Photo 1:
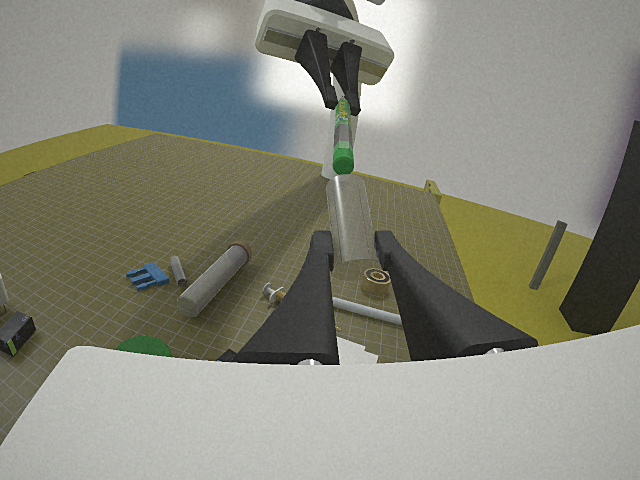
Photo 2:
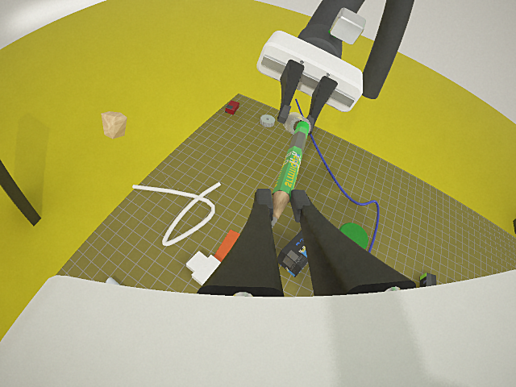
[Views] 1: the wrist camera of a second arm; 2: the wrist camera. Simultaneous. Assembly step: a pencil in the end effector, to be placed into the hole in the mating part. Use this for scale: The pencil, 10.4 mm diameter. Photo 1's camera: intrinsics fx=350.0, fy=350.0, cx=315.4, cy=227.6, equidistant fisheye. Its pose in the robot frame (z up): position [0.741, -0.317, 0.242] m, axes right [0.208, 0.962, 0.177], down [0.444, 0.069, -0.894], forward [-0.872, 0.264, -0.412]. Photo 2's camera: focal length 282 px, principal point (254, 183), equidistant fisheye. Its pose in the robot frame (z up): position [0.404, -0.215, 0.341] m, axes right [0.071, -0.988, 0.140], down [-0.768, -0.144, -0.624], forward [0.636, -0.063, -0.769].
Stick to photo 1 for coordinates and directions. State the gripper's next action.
Tilt the pencil's rear end 3.9 degrees to the left and 22.3 degrees nearer to the camera, pivoting on its leading end. Move the pencil 2 mm further from the camera. Then slide it straight in.

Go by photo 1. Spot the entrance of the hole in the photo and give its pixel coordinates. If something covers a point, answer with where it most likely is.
(345, 186)

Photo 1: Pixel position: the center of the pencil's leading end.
(343, 167)

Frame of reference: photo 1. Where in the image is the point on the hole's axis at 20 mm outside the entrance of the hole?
(340, 155)

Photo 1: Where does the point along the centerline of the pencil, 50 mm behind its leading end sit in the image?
(343, 129)

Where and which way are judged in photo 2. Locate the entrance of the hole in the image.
(300, 127)

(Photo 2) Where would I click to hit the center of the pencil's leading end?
(303, 126)

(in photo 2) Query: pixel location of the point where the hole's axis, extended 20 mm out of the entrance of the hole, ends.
(304, 130)

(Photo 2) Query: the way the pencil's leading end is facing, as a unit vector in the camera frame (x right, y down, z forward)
[0.26, -0.55, 0.79]

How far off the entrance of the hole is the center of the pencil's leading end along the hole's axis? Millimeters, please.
10 mm

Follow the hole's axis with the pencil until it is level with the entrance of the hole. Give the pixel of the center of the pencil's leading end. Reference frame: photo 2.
(301, 125)

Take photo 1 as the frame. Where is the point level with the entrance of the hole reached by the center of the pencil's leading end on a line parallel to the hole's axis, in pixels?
(345, 184)

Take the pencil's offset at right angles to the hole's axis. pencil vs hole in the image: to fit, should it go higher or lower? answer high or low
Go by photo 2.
low

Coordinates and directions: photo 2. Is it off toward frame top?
Yes
